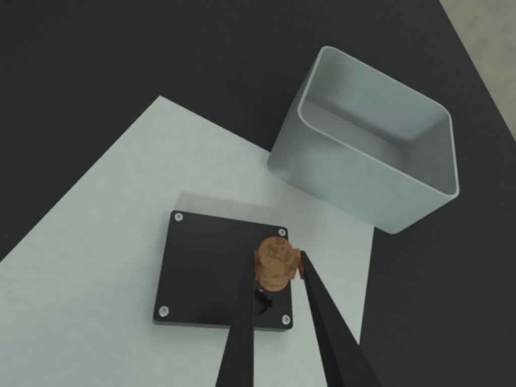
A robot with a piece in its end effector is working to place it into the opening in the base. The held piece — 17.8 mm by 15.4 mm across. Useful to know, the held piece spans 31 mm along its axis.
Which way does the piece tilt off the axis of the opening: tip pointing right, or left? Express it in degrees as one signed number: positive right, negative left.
19
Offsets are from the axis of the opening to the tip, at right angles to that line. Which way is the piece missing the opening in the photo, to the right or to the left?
It's missing it to the left.
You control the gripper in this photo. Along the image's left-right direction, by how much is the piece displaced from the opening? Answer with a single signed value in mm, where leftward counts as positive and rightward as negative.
+8.1 mm
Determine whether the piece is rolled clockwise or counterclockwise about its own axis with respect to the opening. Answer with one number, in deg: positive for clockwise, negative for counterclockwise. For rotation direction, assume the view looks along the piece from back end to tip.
-1
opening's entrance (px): (256, 301)
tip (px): (273, 276)
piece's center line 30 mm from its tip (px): (275, 253)
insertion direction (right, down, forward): [-0.32, 0.51, 0.80]
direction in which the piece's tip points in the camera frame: [0.01, 0.54, 0.84]
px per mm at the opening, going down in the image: 1.6
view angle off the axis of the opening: 23°
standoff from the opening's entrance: 5.24 cm
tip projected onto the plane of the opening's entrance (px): (244, 301)
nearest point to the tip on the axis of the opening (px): (288, 277)
